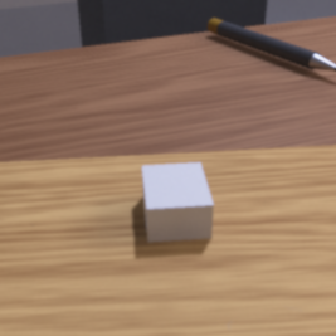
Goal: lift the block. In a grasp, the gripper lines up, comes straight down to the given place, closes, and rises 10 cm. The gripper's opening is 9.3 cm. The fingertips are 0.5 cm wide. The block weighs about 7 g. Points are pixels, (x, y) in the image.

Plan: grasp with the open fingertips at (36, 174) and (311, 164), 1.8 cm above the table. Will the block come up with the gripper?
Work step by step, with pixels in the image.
Way in: clear.
Between the pads: nothing. They close 0.4 cm short of it.
Answer: No
